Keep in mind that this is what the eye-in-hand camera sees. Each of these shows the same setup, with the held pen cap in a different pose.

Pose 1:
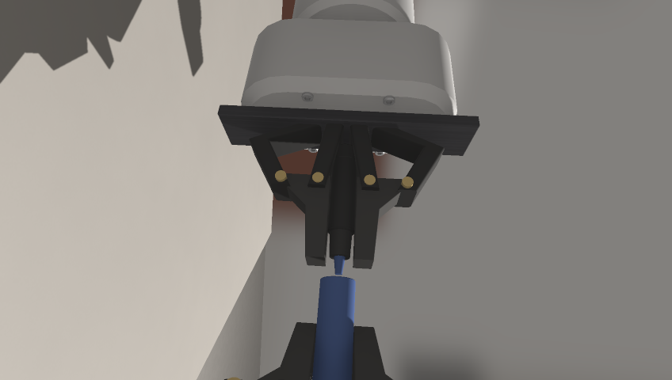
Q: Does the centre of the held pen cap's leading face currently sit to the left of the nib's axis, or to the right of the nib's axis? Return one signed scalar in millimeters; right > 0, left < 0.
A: -0.1
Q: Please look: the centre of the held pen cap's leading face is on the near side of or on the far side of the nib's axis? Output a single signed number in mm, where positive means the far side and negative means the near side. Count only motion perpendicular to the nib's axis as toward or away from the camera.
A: 0.3
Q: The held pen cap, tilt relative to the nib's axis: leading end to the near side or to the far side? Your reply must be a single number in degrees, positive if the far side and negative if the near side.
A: -2

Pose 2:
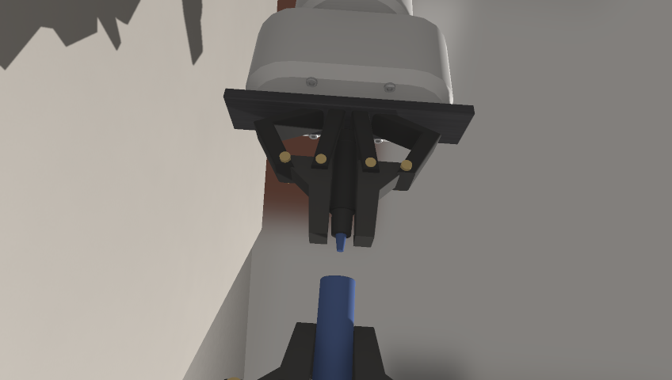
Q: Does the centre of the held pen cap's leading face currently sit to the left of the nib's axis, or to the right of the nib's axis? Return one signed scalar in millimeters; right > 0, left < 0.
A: -0.3
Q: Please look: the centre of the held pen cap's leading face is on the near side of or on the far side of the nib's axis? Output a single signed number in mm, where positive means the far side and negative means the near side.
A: -0.2
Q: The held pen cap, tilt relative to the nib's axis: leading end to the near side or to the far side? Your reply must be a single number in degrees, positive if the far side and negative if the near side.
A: 0

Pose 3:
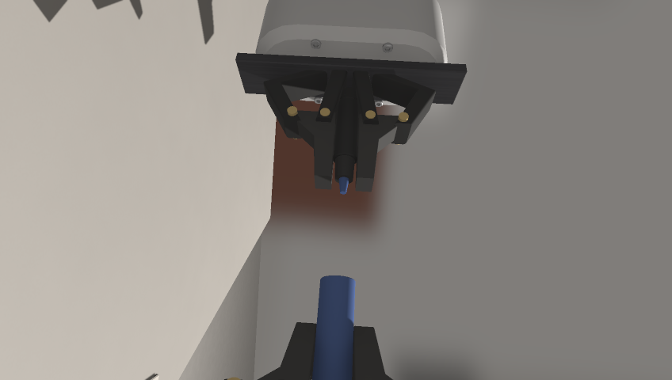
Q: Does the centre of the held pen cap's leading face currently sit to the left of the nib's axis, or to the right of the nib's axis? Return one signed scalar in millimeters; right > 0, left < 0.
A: -0.1
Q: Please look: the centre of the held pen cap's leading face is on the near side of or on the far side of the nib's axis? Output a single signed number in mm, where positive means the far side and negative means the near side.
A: -1.6
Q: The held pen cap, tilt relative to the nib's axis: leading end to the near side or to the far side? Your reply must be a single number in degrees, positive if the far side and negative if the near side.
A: 0

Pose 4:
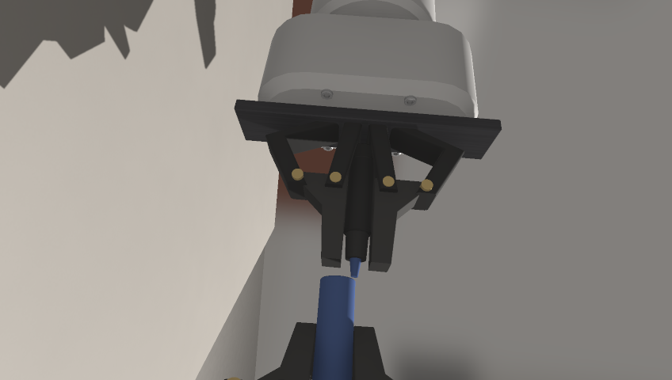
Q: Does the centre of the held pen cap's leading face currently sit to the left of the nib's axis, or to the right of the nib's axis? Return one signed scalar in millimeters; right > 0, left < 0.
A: -6.0
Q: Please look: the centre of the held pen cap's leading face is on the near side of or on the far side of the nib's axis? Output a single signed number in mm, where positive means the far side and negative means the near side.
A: 3.2
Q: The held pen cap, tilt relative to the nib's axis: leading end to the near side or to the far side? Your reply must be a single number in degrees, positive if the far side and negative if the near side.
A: 1

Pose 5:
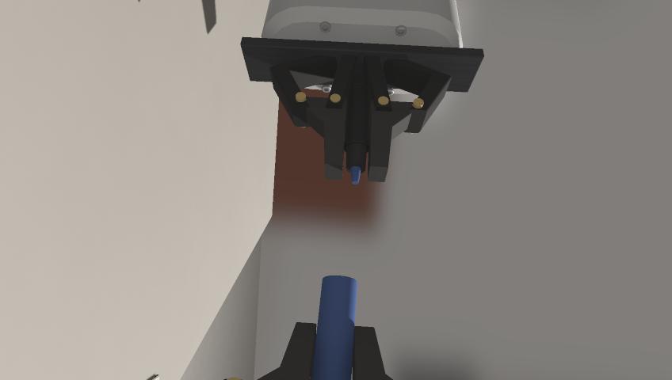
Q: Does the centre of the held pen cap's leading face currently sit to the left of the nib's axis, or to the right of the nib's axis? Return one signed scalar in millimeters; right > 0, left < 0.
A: -4.1
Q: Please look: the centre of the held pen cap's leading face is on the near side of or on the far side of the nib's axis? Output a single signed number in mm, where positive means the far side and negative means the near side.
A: 8.2
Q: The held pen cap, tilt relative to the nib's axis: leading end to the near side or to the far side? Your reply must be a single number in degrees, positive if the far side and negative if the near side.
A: 0

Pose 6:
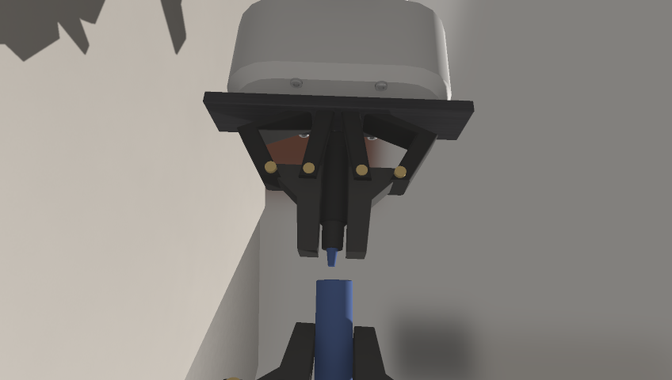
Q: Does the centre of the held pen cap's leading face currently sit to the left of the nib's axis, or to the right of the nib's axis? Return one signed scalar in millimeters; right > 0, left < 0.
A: 1.3
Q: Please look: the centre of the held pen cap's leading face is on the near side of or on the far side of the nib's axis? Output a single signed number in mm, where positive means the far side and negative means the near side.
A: -2.0
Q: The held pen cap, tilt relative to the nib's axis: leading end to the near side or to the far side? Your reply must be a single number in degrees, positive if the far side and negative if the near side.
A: -6

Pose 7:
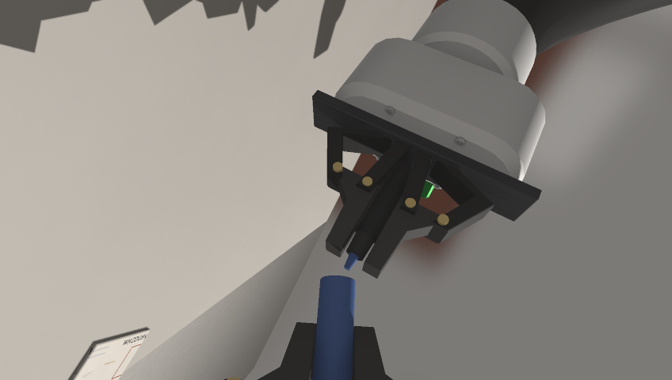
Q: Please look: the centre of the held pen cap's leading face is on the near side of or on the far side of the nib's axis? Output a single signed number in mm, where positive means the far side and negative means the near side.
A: -10.8

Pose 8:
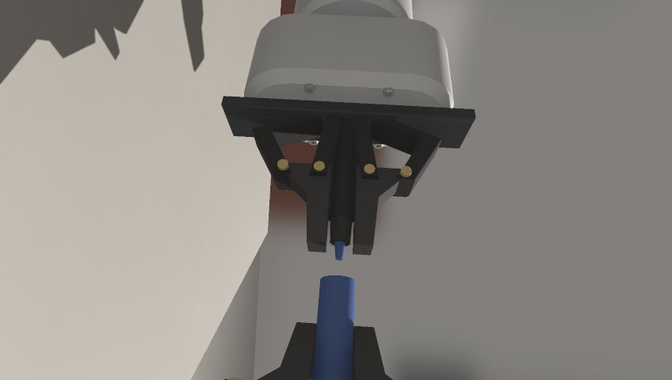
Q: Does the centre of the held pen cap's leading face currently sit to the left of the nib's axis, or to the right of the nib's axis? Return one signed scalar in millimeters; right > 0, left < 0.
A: 0.0
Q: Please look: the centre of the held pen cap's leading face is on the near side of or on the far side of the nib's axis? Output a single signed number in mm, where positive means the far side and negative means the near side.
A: 0.0
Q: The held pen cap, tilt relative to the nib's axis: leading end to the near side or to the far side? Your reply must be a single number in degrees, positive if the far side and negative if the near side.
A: 0
